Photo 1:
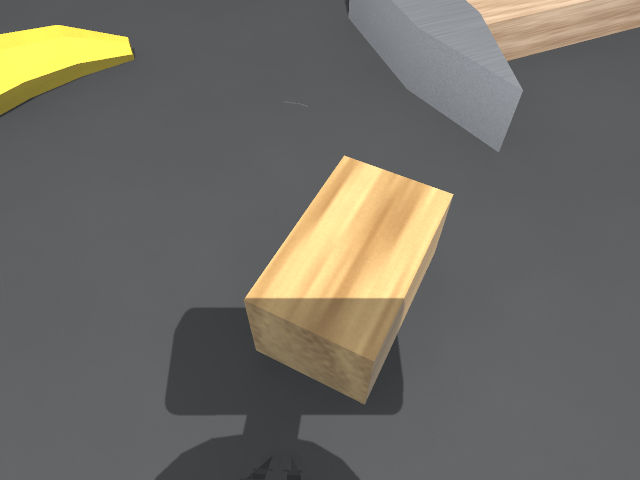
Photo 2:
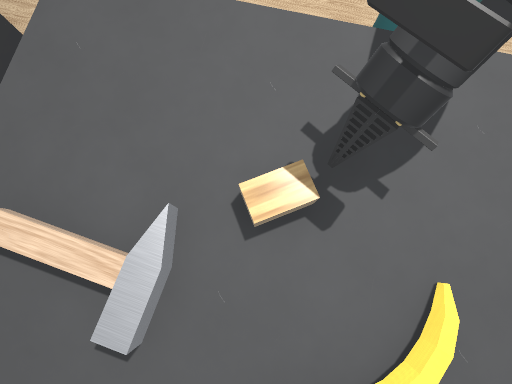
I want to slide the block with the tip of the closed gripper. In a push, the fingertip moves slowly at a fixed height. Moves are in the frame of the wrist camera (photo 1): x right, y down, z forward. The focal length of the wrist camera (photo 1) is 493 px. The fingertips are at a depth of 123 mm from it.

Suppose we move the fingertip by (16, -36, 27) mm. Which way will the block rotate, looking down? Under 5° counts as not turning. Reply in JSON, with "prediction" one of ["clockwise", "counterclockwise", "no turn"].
{"prediction": "no turn"}

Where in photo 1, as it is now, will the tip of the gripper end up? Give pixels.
(343, 313)

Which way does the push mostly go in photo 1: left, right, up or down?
up
